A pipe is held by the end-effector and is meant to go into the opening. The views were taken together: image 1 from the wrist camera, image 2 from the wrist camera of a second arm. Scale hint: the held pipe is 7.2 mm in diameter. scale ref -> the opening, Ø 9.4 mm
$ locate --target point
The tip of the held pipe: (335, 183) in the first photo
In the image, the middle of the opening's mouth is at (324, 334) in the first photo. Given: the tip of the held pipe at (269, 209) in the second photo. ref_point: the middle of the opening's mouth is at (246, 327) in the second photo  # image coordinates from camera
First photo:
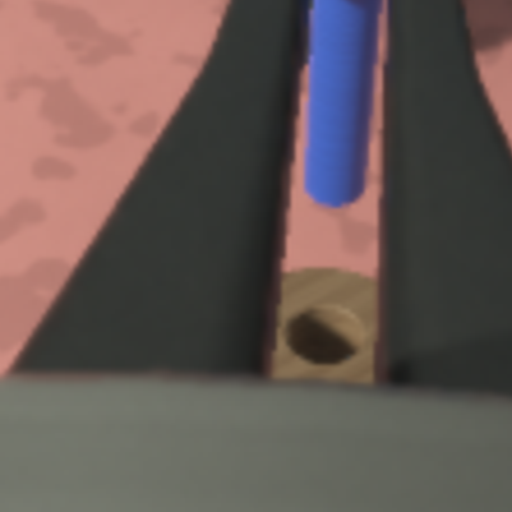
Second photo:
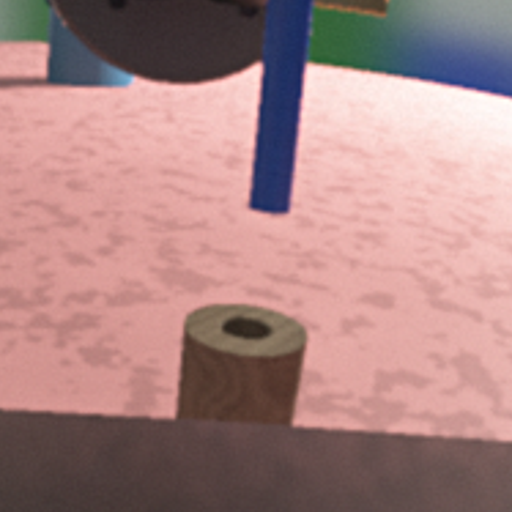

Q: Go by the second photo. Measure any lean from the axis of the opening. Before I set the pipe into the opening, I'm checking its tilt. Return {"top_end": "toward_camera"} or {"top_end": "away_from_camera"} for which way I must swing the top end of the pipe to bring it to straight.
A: {"top_end": "toward_camera"}
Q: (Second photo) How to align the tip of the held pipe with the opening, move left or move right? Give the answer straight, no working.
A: Left
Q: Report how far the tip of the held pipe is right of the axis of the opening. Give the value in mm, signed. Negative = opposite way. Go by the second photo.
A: +1.4
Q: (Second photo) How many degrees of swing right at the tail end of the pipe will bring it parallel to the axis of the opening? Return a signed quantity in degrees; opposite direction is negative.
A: +1.0
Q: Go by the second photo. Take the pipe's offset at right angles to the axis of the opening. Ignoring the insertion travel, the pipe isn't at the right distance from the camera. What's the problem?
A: It's too close to the camera.
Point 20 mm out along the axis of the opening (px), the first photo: (331, 235)
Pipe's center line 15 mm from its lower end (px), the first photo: (341, 98)
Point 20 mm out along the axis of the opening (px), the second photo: (259, 225)
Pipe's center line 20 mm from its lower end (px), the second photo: (281, 93)
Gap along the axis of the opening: 24.4 mm
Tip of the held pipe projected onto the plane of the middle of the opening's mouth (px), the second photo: (252, 338)
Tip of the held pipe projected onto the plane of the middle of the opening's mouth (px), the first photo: (327, 307)
